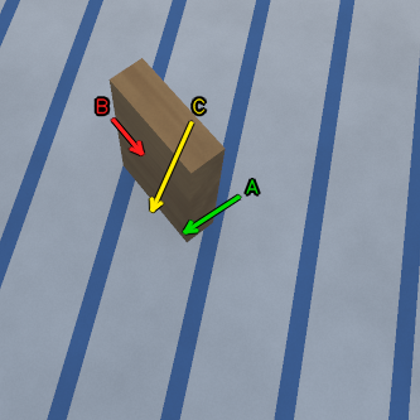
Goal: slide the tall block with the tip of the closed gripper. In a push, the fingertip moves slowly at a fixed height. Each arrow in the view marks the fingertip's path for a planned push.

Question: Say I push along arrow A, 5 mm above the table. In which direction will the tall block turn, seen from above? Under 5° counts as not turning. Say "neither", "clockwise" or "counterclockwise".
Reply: clockwise

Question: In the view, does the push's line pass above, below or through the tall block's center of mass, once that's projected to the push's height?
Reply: Below it

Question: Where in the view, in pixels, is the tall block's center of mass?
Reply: (166, 158)

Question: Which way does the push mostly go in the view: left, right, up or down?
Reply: left
